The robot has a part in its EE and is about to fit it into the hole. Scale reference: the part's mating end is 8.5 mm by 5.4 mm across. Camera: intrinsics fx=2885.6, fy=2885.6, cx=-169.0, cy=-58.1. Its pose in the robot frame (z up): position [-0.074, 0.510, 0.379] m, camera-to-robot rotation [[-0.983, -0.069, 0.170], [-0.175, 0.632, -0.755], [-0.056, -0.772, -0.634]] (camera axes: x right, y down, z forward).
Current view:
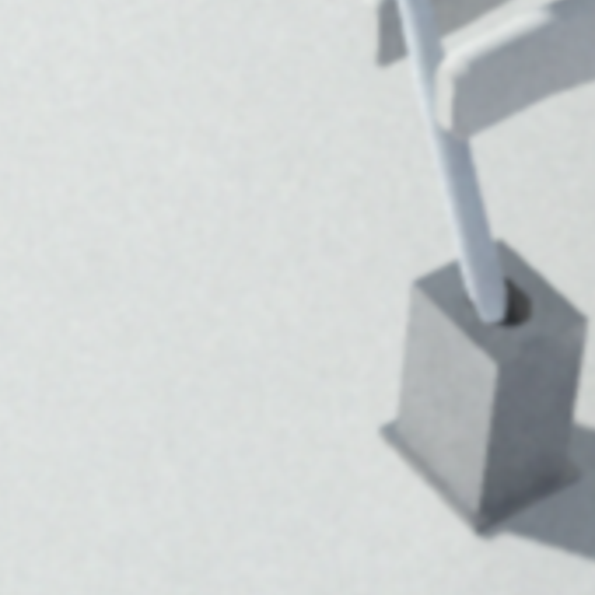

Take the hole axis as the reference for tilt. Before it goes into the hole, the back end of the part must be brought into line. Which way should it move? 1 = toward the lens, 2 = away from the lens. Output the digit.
1

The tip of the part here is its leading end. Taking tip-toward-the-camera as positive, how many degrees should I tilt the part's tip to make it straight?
-18 degrees

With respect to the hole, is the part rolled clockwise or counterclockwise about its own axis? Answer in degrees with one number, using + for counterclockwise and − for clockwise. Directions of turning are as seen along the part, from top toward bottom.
-27

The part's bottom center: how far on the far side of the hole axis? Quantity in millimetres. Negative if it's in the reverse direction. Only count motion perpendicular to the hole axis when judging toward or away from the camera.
-9

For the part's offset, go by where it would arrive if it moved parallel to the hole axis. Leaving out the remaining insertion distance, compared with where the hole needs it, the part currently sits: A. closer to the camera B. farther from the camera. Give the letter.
A

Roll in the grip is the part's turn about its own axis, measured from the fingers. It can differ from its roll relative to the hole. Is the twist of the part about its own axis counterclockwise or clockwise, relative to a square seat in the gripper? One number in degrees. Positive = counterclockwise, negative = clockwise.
-27

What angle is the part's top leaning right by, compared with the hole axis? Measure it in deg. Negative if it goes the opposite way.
-19

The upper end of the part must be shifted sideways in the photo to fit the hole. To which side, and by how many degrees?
Right, 19°

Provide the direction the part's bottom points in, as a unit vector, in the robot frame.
[-0.30, 0.32, -0.90]

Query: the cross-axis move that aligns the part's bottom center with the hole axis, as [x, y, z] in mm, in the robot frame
[-1.6, -9.2, 0.0]

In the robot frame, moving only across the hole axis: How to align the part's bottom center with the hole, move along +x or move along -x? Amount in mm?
-x, 2 mm

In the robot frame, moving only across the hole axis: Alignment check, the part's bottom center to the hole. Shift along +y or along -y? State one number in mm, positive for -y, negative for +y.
9

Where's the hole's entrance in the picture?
(499, 300)

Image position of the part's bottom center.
(492, 314)

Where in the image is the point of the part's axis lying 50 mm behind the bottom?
(419, 22)

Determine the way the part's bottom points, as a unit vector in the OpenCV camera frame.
[0.28, 0.92, 0.28]

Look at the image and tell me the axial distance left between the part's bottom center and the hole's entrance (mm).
6 mm

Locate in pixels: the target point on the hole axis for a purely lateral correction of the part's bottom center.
(502, 273)

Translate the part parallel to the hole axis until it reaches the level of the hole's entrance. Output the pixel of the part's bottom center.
(489, 341)
